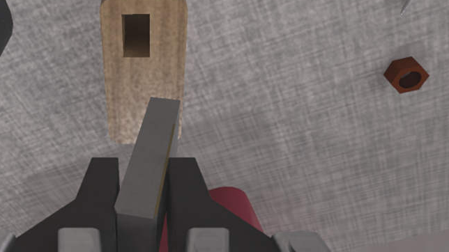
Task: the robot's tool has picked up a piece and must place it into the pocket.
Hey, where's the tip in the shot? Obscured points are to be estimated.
(164, 122)

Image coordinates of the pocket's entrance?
(136, 36)

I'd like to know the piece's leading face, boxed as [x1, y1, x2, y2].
[152, 97, 178, 145]

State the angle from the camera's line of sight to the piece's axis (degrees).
36.4

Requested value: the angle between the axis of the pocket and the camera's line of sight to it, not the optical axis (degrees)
30.9

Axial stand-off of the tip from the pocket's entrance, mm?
39.0 mm

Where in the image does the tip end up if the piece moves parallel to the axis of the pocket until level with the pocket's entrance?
(159, 44)

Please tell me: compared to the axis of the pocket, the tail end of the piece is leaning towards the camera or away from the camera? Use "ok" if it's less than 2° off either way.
Towards

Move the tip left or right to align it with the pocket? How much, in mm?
8.1 mm left

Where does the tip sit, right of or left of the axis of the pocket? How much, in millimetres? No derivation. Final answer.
8.1 mm right

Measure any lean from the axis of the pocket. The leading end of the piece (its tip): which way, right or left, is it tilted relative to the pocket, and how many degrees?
Right, 10.8°

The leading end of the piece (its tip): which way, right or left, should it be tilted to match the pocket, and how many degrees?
Left, 10.8°

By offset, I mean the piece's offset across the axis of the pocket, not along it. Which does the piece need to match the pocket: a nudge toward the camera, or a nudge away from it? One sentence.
It needs a nudge toward the camera.

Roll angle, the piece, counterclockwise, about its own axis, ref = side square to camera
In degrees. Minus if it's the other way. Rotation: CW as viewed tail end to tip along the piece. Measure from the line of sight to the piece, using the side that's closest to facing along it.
+9.4

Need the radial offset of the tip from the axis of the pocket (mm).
8.8
